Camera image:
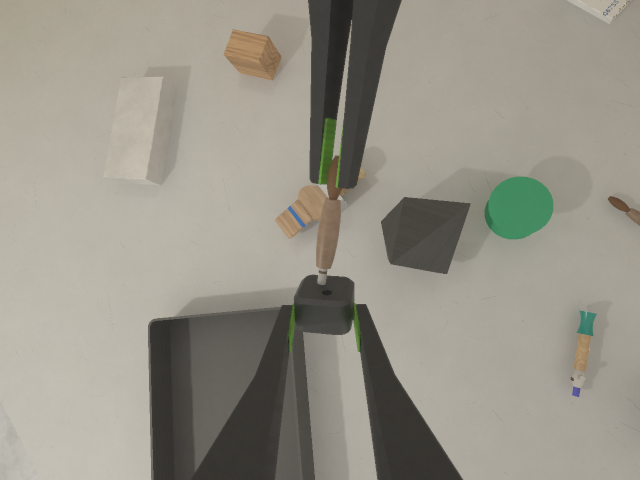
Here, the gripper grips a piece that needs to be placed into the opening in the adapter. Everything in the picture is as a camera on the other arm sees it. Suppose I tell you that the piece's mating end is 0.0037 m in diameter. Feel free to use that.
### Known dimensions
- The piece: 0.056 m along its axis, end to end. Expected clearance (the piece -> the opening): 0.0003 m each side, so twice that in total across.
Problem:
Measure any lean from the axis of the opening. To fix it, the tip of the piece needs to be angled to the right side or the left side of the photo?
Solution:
It needs to be angled to the right side.

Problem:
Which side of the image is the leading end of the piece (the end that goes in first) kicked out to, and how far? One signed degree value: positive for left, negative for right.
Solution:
9.4°

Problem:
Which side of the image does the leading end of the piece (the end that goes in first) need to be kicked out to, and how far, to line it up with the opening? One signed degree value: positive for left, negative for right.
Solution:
-9.4°

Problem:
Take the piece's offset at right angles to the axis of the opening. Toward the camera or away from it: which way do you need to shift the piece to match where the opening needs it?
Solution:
Toward

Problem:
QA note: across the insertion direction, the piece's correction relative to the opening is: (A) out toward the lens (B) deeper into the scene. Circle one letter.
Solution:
A

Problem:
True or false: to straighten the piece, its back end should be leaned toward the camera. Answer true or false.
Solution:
true

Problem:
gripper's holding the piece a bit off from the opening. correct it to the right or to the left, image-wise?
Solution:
to the right

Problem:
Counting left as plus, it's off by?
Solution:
2.4 mm

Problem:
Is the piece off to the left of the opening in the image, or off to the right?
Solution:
It's off to the left.
